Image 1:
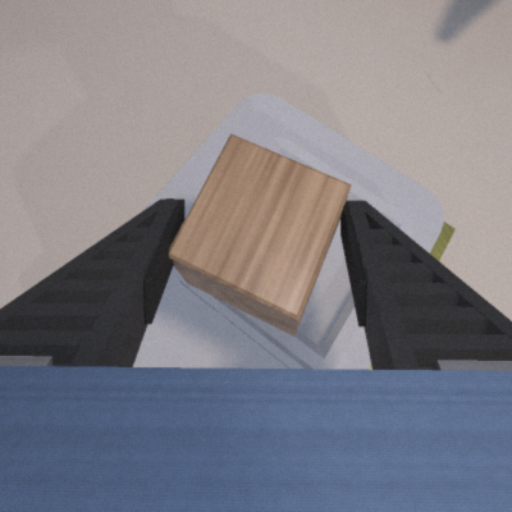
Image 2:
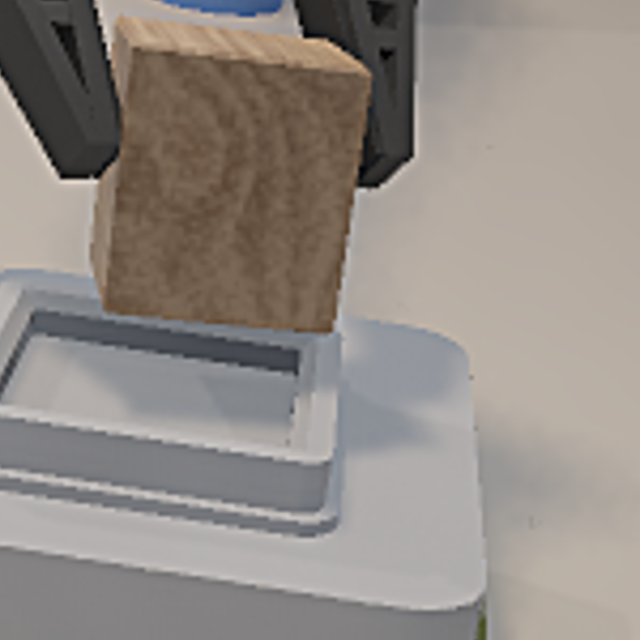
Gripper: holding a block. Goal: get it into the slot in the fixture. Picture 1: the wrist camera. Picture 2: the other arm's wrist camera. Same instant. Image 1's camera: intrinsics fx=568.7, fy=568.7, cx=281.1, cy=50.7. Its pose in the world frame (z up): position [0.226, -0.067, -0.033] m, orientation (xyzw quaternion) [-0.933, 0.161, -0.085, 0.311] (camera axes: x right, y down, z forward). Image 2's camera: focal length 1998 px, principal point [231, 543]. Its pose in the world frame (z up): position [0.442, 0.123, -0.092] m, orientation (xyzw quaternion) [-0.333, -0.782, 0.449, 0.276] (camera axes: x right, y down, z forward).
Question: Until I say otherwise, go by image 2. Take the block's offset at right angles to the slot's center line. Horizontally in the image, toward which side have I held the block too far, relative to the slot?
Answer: The right.
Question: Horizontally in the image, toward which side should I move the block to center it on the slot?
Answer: The left.
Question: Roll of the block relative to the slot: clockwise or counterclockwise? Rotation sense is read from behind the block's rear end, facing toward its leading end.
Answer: Counterclockwise
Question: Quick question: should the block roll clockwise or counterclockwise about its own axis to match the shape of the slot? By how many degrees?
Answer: Clockwise, 11°
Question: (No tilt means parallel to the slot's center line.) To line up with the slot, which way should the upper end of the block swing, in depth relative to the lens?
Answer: Toward the lens
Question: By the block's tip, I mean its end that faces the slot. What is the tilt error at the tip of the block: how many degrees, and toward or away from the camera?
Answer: 7° toward the camera
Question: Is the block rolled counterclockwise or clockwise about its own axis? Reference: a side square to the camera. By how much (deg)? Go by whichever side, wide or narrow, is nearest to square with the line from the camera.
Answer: Counterclockwise, 8°
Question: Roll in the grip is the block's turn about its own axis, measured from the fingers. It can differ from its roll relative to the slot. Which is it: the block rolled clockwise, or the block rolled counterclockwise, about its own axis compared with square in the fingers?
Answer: Clockwise
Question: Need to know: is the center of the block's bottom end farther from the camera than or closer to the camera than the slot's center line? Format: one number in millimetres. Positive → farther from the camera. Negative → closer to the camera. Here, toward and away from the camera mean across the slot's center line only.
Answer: 9.7
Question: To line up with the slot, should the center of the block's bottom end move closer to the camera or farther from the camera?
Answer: Closer
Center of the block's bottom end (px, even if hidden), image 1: [265, 253]
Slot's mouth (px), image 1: [300, 241]
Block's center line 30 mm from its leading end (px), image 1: [262, 221]
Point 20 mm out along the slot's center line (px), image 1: [307, 212]
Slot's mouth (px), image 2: [154, 363]
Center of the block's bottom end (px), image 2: [205, 297]
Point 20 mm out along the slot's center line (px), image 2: [173, 211]
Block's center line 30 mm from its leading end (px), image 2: [235, 62]
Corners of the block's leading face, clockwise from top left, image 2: [93, 263], [293, 283], [327, 334], [107, 313]
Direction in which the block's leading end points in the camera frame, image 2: [-0.13, 0.93, 0.34]
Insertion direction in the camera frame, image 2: [-0.13, 0.89, 0.44]
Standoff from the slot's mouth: 6.1 mm
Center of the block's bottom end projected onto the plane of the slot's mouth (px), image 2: [199, 341]
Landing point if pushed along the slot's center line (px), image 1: [264, 261]
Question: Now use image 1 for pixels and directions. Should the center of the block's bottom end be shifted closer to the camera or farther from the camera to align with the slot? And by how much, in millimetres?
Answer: Farther, 7.1 mm
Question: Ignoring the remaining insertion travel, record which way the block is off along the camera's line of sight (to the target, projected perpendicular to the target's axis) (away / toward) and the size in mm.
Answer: Toward, 7.1 mm
